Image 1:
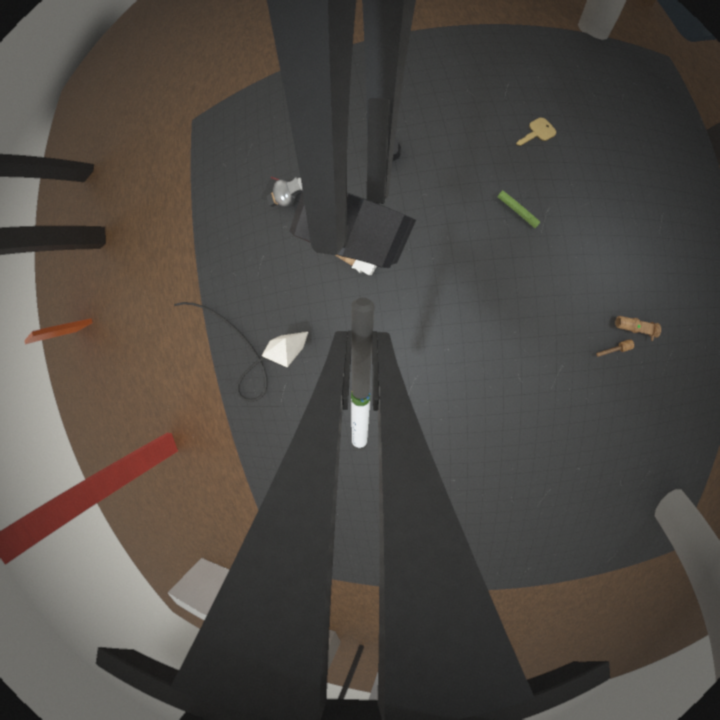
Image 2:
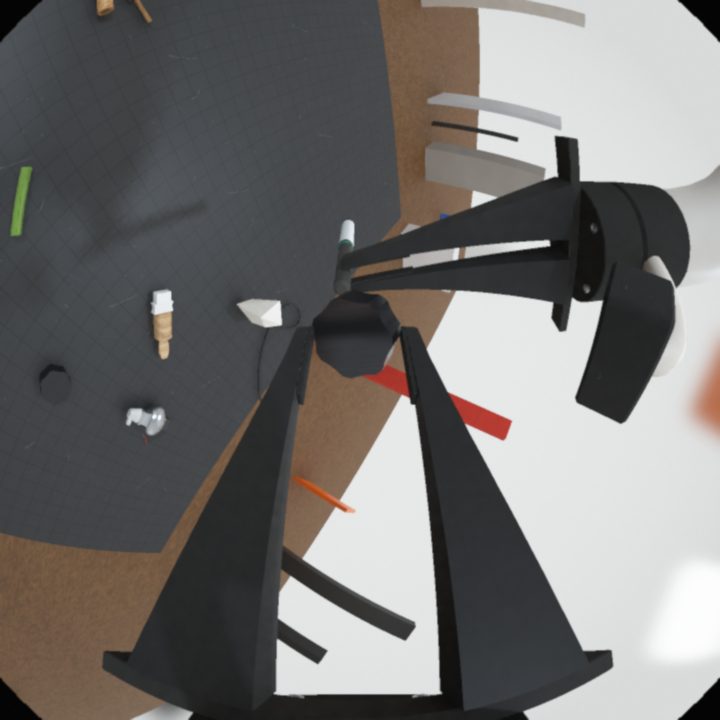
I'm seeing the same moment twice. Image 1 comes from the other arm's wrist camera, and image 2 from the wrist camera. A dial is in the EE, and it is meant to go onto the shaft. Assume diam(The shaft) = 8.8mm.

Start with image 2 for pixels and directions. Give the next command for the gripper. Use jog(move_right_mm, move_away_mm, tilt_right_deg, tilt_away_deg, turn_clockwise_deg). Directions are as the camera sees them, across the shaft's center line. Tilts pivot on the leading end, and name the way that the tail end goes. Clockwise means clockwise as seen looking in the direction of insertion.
jog(-10.5, -3.1, 21, 15, 0)
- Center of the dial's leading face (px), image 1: (343, 244)
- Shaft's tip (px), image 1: (363, 301)
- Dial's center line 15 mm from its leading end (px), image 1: (361, 198)
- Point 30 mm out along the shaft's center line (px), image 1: (364, 227)
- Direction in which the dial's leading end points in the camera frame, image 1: [-0.36, 0.79, 0.49]
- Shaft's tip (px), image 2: (341, 289)
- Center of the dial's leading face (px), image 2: (362, 327)
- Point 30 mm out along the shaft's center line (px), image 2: (338, 323)
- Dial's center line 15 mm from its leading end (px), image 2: (350, 340)
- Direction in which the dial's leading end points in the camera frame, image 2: [0.34, -0.43, 0.84]
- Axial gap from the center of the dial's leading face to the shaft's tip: 28.0 mm
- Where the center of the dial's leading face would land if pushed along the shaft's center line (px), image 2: (362, 295)
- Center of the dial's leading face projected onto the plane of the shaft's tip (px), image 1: (345, 316)
